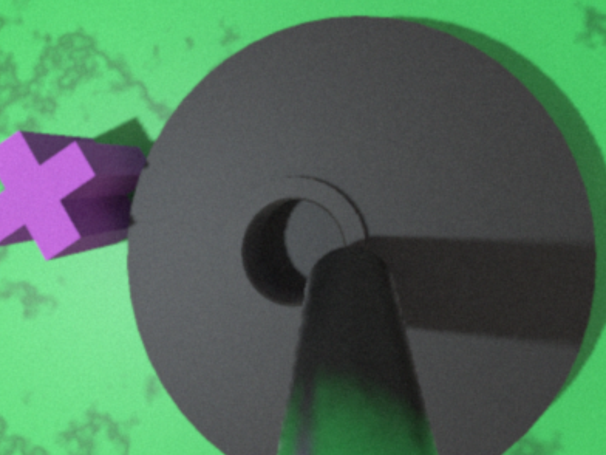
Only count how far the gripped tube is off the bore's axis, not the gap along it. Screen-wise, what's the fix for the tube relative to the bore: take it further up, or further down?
Take it further up on the screen.

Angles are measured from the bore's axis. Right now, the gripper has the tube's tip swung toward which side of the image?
Left

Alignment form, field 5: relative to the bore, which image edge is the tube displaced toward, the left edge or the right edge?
Right edge

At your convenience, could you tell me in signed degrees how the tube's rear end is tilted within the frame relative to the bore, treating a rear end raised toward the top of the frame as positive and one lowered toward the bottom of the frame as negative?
-8°

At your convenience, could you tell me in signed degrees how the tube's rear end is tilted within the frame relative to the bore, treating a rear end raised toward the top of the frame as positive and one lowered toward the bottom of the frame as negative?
-8°
